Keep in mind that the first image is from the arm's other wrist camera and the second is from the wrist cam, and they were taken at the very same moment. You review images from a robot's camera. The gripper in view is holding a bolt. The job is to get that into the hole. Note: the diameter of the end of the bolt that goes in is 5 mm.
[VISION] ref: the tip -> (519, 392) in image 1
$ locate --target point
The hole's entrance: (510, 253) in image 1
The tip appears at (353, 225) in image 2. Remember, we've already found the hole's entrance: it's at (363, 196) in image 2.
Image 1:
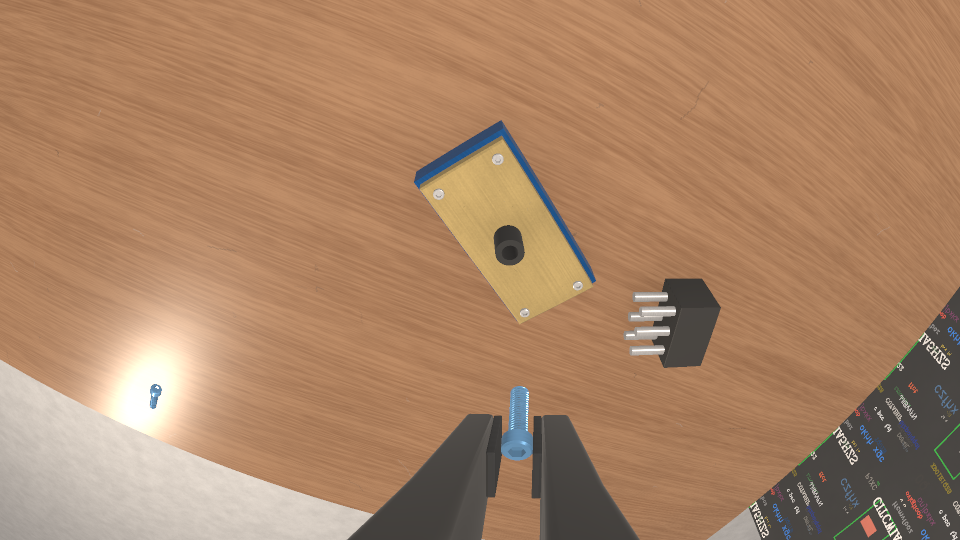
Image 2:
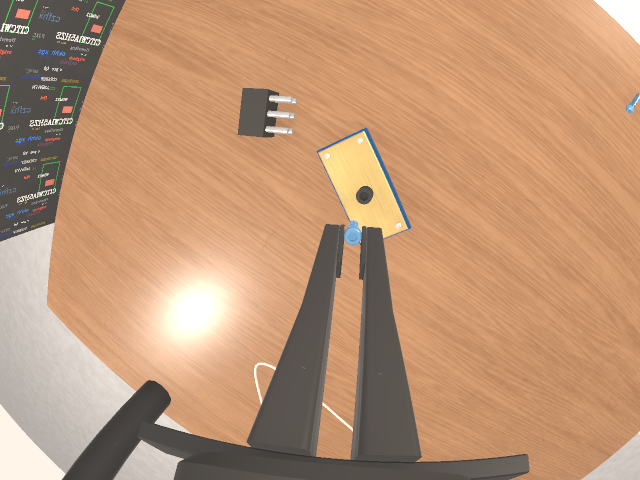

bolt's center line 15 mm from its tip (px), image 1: (517, 435)
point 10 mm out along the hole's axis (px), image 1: (512, 266)
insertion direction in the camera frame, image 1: [-0.03, -0.53, 0.85]
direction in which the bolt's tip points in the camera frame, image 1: [0.09, -0.53, 0.84]
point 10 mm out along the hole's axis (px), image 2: (362, 198)
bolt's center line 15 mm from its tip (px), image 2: (352, 233)
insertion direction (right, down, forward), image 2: [0.21, -0.27, 0.94]
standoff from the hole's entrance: 76 mm
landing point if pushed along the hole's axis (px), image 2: (367, 198)
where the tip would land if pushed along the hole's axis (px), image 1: (502, 249)

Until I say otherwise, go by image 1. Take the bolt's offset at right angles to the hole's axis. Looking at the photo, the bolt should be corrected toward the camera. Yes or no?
No

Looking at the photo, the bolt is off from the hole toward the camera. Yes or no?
Yes

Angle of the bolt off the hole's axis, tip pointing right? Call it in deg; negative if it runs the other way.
6.6

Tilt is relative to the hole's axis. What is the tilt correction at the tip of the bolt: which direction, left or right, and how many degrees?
Left, 6.6°

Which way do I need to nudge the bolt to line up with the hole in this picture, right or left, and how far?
Right, 3 mm

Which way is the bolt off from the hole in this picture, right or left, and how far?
Left, 3 mm
